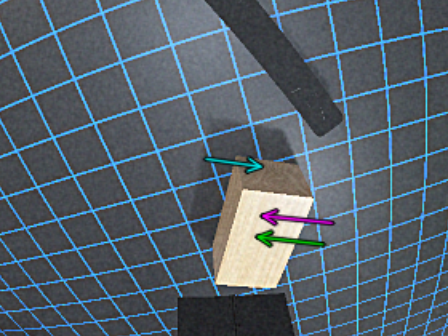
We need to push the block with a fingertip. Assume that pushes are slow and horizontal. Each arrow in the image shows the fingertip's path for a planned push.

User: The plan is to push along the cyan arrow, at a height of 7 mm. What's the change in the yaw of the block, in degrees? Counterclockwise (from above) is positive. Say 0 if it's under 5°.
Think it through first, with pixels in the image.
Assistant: The push goes from (205, 158) to (260, 166).
In the image, it goes mostly right.
The center of mass is at (257, 225). Projected to the push's height, it's at (254, 214).
The push's line passes above the center of mass.
Pushing right, above the center of mass, turns it clockwise.
Answer: -31
